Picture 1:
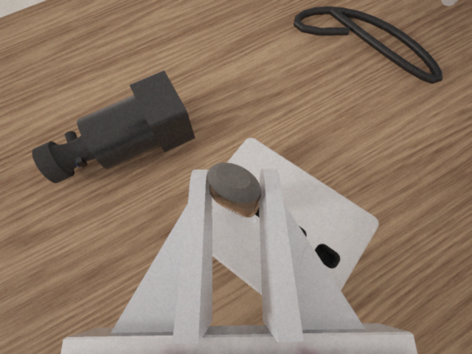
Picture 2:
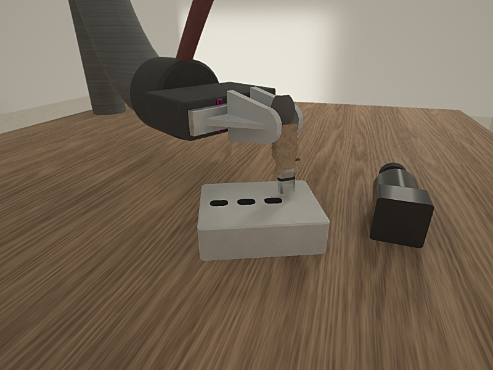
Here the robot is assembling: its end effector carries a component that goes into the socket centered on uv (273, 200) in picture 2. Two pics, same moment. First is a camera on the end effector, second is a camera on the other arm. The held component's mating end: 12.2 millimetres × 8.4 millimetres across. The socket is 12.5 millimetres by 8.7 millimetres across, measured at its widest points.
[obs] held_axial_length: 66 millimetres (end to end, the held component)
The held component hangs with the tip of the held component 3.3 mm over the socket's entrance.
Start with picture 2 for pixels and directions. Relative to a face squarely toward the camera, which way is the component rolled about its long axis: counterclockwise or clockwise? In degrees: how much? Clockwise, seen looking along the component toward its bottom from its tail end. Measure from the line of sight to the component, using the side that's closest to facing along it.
Hard to tell from this view: probably between 6° counterclockwise and 33° counterclockwise. I'd look again from closer, or from another side.

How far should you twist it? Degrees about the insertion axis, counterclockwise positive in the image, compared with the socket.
-12

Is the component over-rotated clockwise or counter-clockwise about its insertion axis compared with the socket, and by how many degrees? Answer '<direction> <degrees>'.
counter-clockwise 12

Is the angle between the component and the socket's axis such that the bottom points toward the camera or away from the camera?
Toward

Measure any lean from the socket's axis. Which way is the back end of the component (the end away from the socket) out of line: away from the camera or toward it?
Away from the camera

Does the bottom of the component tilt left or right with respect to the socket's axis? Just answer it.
Right

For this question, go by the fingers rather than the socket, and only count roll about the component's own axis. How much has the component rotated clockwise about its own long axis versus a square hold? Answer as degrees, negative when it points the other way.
26

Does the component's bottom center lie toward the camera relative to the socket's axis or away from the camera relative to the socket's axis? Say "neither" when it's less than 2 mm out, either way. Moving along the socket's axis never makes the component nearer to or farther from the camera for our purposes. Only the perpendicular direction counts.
Away

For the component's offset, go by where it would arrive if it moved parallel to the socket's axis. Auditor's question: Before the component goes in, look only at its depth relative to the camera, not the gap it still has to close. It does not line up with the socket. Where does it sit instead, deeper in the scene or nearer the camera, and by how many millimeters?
Deeper in the scene, 9.0 mm

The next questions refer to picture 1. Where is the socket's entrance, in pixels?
(262, 210)

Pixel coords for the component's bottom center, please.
(237, 206)

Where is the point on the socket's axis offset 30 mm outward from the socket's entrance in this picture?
(268, 192)

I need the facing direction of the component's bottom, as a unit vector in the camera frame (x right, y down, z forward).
[0.03, 0.21, 0.98]

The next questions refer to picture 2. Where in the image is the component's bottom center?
(286, 191)

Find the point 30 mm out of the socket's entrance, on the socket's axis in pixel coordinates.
(274, 160)

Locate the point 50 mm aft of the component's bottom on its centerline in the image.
(283, 120)

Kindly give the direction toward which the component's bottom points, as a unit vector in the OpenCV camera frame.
[0.09, 0.94, 0.32]

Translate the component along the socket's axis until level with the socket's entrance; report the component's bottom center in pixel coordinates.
(286, 195)

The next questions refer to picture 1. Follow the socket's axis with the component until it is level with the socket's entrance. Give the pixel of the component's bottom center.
(237, 208)
